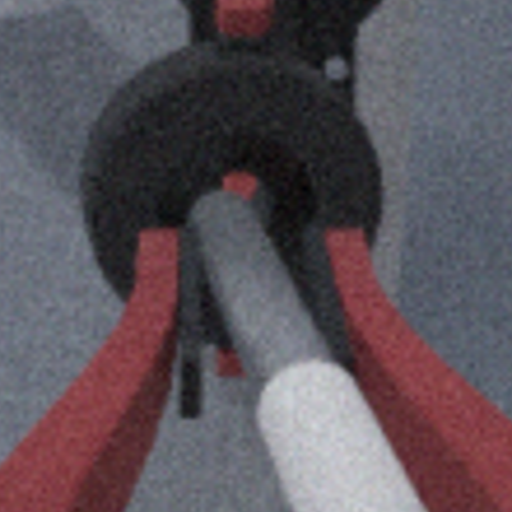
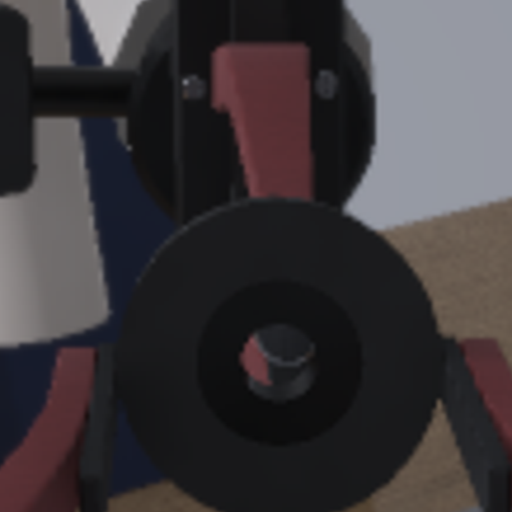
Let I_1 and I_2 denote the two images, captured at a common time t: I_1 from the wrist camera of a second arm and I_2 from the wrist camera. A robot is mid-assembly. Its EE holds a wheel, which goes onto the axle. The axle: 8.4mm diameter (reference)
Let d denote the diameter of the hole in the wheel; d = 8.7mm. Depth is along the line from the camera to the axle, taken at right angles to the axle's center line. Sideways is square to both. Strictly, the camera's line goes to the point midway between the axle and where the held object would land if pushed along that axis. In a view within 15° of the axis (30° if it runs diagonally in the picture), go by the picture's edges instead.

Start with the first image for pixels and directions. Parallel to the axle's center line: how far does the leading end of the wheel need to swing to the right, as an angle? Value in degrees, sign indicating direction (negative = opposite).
0
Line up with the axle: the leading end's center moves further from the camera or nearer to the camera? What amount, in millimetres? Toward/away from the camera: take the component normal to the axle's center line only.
1 mm further
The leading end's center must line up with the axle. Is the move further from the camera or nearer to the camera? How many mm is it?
1 mm further
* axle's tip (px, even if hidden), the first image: (220, 221)
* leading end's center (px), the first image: (237, 207)
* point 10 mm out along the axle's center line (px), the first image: (208, 194)
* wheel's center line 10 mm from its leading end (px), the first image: (224, 181)
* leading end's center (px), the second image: (275, 349)
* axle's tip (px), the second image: (288, 331)
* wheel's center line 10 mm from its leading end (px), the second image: (279, 362)
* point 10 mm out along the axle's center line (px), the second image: (292, 342)
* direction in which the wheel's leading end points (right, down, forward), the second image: [0.01, -0.04, 1.00]
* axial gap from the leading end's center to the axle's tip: 0 mm
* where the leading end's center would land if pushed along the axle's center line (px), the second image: (275, 348)
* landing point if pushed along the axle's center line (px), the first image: (237, 208)
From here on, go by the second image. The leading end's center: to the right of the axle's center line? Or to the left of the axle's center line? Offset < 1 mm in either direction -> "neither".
left
